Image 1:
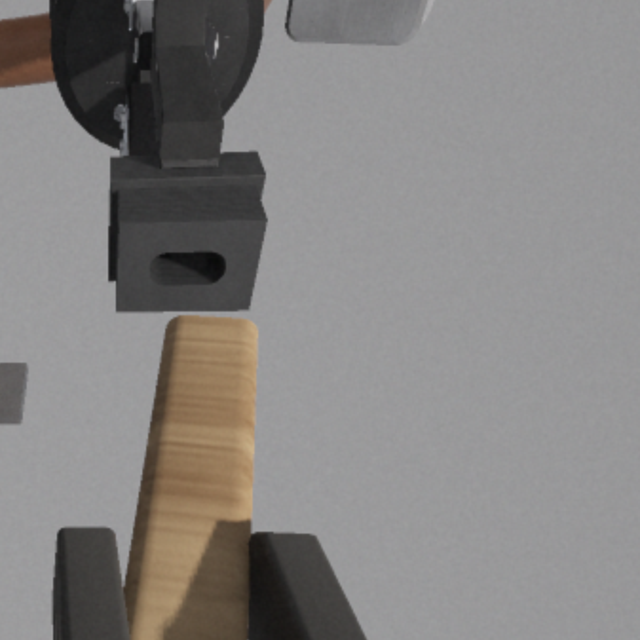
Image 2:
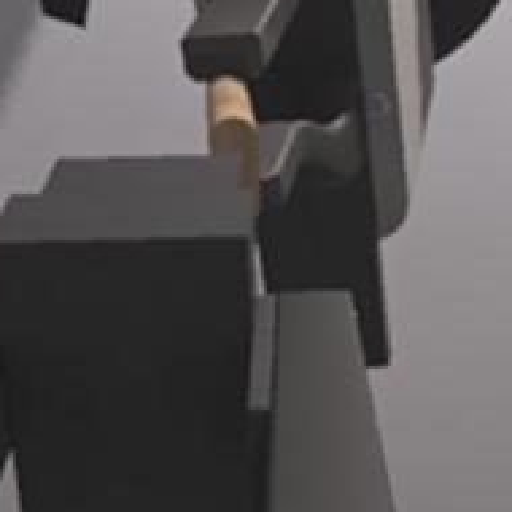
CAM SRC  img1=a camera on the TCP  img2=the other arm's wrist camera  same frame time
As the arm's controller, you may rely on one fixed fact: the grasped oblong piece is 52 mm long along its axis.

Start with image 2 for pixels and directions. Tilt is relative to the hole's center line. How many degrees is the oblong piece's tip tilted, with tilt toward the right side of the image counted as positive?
3°

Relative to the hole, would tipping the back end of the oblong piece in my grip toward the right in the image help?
Yes

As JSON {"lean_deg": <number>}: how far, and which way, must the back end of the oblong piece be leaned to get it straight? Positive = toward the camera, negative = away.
{"lean_deg": 9}

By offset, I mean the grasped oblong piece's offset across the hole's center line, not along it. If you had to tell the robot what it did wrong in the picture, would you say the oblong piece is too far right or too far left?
I'd say it's too far right.

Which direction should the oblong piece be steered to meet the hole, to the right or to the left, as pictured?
It should be steered to the left.

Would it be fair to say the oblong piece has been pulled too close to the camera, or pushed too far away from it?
pulled
